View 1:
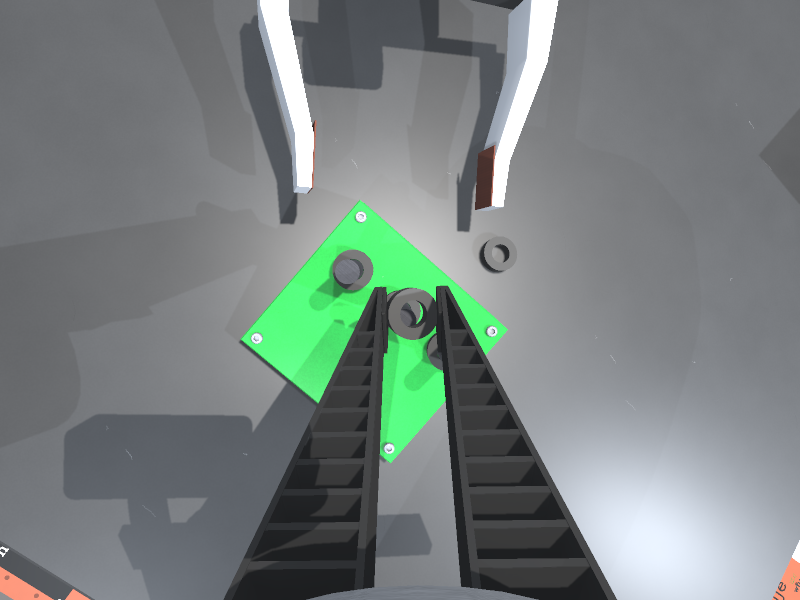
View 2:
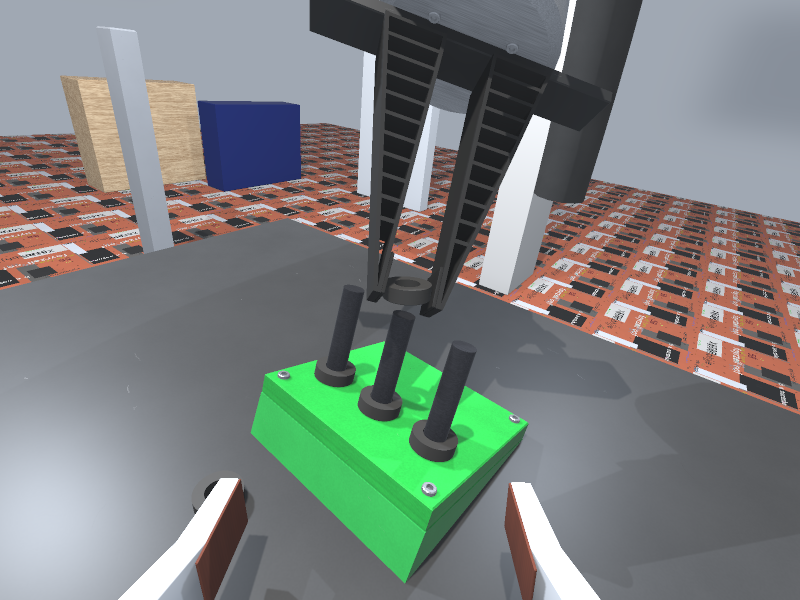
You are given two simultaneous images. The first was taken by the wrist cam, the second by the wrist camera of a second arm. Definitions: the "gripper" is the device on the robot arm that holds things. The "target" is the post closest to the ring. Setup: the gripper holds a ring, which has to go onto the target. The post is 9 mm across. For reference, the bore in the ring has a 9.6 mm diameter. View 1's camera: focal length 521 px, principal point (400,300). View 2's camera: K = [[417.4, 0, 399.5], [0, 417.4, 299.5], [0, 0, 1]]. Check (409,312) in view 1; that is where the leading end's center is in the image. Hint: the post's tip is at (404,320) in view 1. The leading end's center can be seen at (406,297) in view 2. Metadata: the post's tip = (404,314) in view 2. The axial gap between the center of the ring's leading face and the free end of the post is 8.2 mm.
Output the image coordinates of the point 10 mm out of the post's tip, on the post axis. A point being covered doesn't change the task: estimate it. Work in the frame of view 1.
(405,324)
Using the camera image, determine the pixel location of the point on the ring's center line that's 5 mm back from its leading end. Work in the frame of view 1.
(413,314)
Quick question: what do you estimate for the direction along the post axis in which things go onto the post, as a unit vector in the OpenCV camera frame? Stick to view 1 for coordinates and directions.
[-0.04, -0.08, 1.00]
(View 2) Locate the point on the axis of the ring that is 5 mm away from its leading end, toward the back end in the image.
(407,284)
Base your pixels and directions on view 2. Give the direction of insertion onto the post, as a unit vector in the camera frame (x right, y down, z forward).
[-0.25, 0.92, 0.30]
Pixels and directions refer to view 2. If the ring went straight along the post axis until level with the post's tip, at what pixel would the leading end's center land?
(400,317)
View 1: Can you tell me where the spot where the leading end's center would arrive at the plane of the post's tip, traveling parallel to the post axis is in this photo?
(408,310)
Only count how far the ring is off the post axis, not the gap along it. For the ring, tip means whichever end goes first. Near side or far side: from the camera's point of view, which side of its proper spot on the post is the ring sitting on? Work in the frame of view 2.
Near side
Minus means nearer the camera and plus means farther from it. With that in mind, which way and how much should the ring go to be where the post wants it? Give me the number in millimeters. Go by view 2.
+4.1 mm
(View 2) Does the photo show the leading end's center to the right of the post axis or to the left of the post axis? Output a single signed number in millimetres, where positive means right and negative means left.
-0.9
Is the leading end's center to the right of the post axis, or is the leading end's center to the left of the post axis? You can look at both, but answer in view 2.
Left
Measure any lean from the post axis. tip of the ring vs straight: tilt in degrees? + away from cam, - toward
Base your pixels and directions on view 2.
+2.0°
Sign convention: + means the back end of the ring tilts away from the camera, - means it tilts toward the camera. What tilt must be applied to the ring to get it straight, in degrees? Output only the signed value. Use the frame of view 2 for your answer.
+2.0
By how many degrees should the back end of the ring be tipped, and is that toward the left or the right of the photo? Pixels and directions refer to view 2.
10.8°, toward the right.
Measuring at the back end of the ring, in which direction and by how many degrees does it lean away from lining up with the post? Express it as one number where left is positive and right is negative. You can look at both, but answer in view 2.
+10.8°
